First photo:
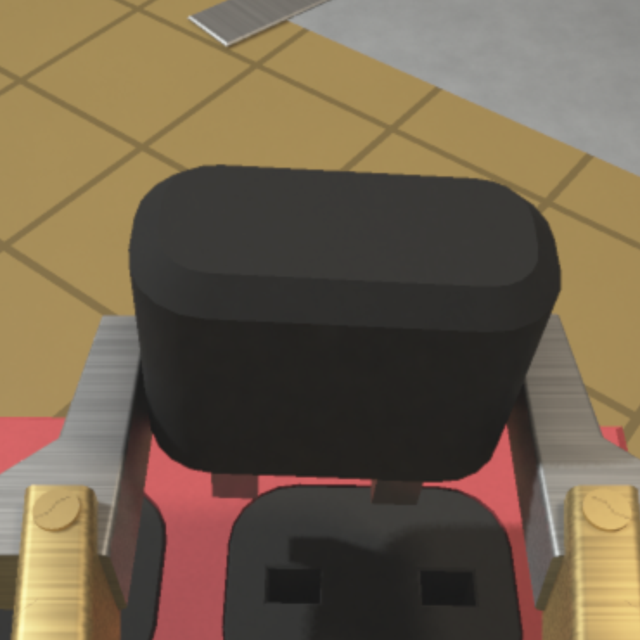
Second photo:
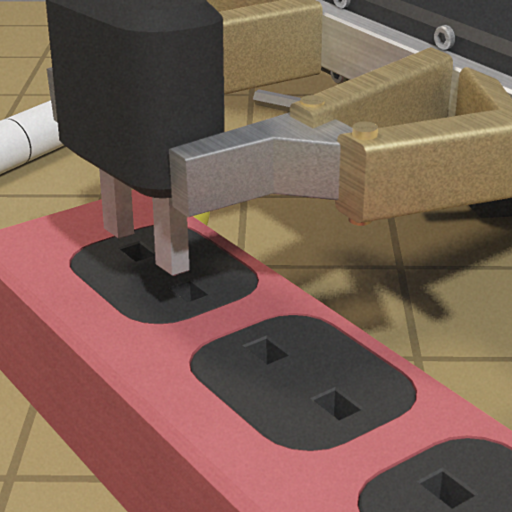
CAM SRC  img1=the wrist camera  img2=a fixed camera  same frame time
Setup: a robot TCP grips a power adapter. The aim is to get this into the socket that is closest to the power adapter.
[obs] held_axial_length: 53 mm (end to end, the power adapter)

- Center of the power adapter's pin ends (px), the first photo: (314, 490)
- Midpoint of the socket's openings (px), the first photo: (371, 585)
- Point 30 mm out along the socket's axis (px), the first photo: (386, 473)
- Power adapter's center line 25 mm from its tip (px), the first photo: (327, 388)
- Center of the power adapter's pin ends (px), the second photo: (144, 250)
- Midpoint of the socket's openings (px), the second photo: (162, 269)
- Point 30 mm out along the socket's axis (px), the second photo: (154, 145)
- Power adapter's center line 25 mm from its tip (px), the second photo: (138, 135)
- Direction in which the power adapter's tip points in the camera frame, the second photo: [0.00, 0.87, 0.50]
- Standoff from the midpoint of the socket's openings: 1.15 cm
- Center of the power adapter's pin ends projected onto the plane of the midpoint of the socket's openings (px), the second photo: (148, 297)
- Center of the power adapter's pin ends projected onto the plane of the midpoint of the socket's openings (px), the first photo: (313, 531)

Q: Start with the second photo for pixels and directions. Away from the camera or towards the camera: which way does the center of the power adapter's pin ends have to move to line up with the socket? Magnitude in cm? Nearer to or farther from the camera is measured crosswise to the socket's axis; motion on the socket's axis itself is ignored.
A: 1.15 cm away

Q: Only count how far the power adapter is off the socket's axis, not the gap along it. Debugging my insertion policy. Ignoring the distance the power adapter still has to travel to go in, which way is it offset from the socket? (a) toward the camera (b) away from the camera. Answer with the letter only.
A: a

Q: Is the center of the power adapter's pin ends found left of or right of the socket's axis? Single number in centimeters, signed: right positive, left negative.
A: -0.35

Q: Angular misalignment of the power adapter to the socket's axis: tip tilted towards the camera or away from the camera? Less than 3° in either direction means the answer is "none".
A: Towards

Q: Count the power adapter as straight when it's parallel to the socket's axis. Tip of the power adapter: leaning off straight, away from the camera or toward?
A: Toward

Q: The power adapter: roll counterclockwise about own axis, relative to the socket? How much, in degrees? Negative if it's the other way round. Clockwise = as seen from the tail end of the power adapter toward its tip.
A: 0

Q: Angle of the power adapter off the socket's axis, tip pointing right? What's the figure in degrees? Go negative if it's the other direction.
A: -1

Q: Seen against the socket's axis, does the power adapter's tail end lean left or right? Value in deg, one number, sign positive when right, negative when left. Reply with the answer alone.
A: +1
